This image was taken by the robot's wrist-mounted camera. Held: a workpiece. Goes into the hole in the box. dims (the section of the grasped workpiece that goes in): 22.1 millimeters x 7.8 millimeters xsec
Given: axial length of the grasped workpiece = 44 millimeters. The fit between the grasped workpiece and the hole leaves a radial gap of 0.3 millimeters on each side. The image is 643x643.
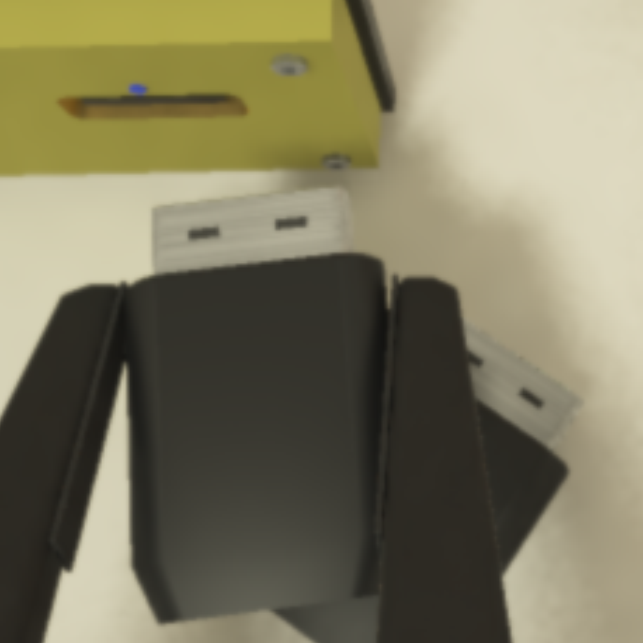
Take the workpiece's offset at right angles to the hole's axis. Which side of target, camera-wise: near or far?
Near.
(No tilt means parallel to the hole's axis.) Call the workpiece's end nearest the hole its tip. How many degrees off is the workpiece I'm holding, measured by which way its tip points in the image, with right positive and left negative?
-5°
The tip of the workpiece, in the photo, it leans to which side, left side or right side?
left
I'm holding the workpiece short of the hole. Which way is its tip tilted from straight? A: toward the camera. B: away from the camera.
B
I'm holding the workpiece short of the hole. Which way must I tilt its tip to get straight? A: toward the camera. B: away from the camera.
A
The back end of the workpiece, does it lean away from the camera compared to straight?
No
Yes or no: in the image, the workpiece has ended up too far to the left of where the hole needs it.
No
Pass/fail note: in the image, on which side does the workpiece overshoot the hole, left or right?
Right
